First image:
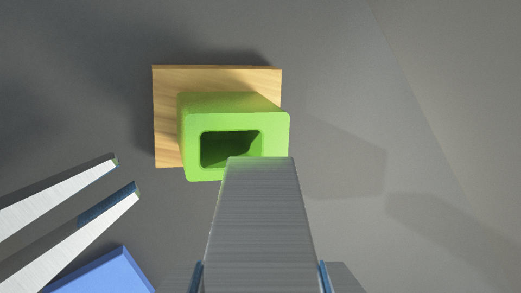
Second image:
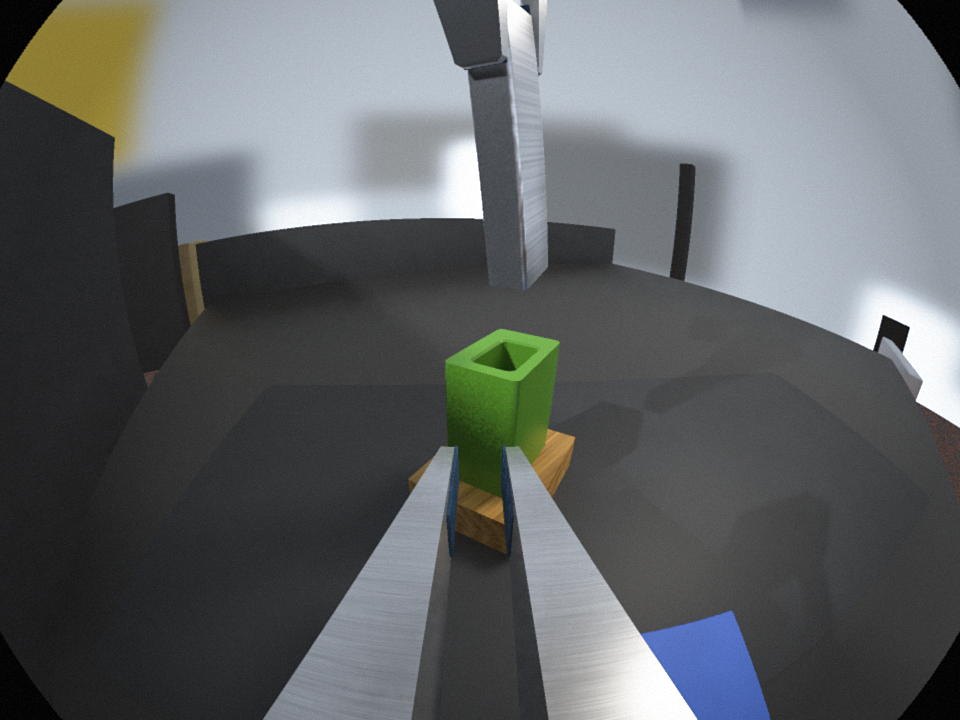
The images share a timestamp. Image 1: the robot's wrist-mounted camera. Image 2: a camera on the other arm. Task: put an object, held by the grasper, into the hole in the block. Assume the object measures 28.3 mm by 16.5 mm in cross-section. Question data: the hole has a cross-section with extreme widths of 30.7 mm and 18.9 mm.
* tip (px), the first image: [260, 174]
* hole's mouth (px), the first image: [231, 149]
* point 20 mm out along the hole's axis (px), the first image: [239, 162]
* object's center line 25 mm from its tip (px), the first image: [260, 198]
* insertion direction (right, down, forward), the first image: [-0.24, -0.28, 0.93]
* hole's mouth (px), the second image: [507, 353]
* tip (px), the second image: [520, 274]
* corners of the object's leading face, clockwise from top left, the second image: [487, 285], [515, 261], [549, 265], [526, 290]
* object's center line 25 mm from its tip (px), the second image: [517, 216]
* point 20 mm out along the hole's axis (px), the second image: [510, 309]
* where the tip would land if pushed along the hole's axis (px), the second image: [515, 349]
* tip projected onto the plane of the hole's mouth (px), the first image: [243, 151]

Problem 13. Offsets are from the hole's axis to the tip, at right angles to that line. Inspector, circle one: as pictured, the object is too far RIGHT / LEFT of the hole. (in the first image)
Right

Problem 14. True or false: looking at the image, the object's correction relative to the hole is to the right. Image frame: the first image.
False

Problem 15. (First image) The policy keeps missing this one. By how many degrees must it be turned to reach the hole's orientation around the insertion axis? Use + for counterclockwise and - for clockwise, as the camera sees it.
-2.0°

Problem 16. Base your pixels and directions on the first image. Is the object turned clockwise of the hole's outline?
No.

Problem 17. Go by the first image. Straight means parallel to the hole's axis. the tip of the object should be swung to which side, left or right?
left

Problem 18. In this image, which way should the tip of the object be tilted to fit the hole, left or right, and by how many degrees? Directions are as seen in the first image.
Left, 13.9 degrees

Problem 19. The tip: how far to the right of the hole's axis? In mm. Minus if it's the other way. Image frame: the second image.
3.5

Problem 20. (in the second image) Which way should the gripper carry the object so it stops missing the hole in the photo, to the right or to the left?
It should carry it to the left.
